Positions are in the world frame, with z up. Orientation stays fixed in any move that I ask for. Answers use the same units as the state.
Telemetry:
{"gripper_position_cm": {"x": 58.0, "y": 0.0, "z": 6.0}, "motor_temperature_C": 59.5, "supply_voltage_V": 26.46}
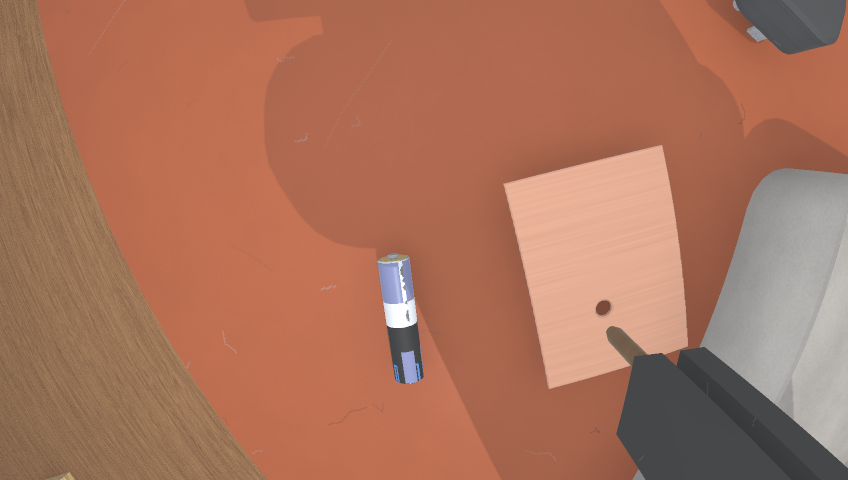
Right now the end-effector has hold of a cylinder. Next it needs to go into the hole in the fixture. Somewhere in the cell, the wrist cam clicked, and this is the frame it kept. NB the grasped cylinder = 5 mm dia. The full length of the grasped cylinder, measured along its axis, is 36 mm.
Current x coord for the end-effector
58.0 cm
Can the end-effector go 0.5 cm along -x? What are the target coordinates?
{"x": 57.5, "y": 0.0, "z": 6.0}
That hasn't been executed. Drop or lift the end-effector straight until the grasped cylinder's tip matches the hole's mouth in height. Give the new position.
{"x": 58.0, "y": 0.0, "z": 4.0}
